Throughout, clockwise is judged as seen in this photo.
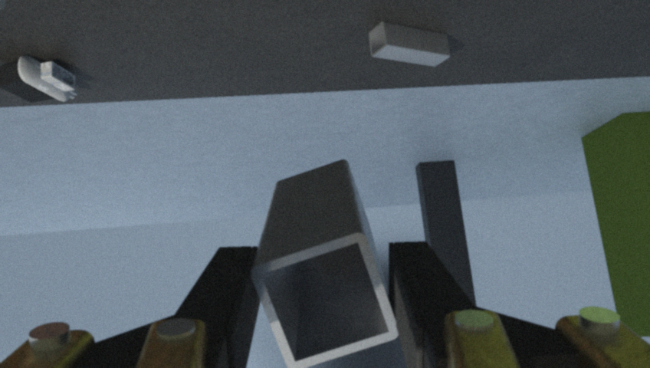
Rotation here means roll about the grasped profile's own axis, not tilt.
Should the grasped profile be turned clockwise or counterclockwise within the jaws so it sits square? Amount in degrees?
clockwise, 18°
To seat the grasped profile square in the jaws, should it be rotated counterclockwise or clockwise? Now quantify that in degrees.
clockwise, 18°
